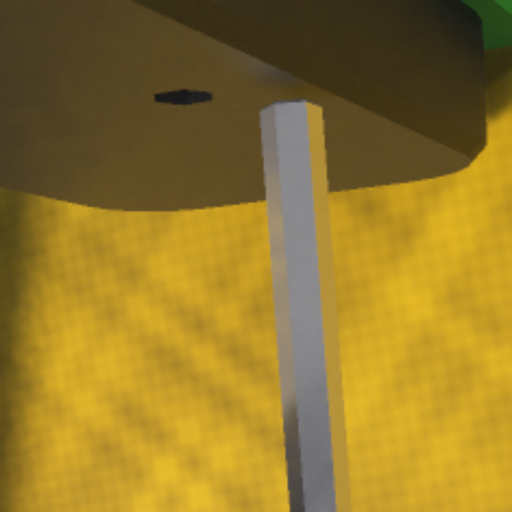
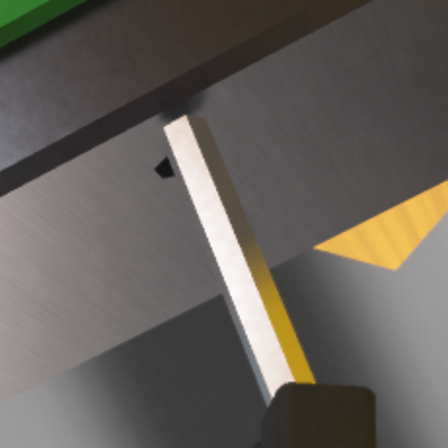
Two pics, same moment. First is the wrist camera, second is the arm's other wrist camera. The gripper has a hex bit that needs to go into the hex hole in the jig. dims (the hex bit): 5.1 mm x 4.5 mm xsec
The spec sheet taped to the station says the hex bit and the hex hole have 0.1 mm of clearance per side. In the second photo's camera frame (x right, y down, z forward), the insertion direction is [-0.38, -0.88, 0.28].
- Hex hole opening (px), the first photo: (183, 97)
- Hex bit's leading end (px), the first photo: (290, 105)
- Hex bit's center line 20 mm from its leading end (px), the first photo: (308, 349)
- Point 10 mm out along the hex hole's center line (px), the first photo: (189, 219)
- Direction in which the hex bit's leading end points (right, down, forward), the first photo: [-0.07, -1.00, -0.03]
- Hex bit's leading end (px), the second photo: (182, 127)
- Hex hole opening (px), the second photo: (177, 164)
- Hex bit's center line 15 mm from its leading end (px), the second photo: (233, 252)
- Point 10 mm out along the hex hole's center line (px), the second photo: (210, 242)
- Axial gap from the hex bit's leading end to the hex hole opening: 1.2 mm
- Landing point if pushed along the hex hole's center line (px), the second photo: (178, 117)
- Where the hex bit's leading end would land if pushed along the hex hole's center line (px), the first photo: (289, 90)
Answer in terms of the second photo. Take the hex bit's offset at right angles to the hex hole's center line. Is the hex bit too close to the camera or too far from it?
Too close
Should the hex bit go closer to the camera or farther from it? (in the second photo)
Farther
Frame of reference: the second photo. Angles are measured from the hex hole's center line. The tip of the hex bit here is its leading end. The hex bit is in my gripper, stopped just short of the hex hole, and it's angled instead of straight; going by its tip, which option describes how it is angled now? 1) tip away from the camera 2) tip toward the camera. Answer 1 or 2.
1
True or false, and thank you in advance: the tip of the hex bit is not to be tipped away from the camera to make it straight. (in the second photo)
True
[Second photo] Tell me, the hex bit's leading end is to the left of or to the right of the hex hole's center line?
Right
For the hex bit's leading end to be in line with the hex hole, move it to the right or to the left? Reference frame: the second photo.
Left
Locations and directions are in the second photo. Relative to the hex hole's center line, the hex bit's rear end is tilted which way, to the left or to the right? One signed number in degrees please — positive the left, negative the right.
1
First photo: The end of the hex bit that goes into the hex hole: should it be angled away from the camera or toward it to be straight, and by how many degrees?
Toward the camera, 2°
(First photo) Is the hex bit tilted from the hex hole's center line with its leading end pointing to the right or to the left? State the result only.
Left
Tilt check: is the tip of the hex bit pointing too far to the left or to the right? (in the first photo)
left
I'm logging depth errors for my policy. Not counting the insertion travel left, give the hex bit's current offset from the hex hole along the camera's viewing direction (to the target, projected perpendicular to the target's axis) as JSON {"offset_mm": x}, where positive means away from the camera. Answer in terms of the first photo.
{"offset_mm": -1.0}
